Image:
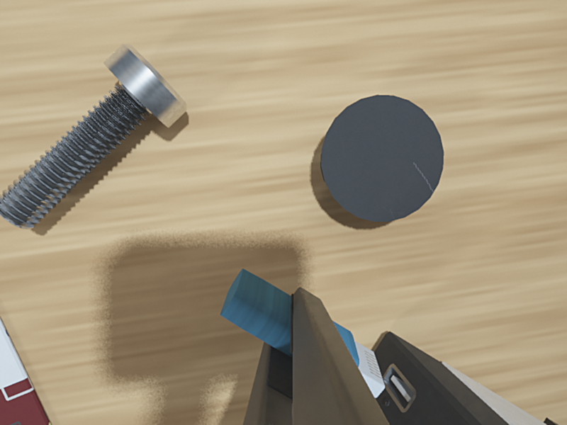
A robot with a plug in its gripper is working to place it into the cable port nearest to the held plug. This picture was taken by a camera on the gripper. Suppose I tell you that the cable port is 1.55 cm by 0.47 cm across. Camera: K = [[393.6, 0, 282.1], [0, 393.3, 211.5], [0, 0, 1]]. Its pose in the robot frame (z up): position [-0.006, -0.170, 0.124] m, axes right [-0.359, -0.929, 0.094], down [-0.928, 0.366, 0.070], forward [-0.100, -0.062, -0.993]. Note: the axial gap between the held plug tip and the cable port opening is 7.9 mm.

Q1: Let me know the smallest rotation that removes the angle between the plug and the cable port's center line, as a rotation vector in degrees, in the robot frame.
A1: [0, 0, 0]

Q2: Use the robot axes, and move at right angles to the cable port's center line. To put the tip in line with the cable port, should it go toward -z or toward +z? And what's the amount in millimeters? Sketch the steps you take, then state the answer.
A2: Move toward the bottom of the picture ≈ -0.2 mm, along [-0.58, 0.78, 0.24]
Move further from the camera ≈ 0.8 mm, along [-0.14, 0.19, -0.97]
z: -0.2 × 0.24 + 0.8 × -0.97 = -0.8 mm
Final answer: 0.8 mm -z

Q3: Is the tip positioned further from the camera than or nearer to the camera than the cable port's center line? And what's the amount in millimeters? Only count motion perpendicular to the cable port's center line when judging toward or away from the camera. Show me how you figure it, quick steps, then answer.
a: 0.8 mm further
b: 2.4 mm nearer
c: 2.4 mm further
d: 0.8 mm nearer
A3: Tip at (374, 373), cable port at (397, 386)
Gap along the axis ≈ 7.9 mm
Pushed straight in, it lands at (398, 387)
Its miss has a component of 1.7 px nearer to the camera
Scale that way ≈ 2.17 px/mm
Offset = 1.7 / 2.17 = 0.8 mm
Final answer: d

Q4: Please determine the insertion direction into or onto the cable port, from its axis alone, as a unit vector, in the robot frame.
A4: [-0.80, -0.60, 0.00]

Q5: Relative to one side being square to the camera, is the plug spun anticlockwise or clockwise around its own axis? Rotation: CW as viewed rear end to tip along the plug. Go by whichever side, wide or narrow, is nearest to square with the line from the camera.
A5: clockwise

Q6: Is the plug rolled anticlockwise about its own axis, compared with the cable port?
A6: no

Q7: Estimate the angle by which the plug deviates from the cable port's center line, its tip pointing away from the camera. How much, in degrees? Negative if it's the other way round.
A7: 0
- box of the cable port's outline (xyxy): [383, 366, 414, 410]
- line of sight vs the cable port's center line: 58°
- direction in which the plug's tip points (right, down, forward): [0.84, 0.53, 0.12]
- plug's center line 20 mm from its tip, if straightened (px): (312, 336)
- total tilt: 0°
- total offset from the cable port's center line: 0.8 mm
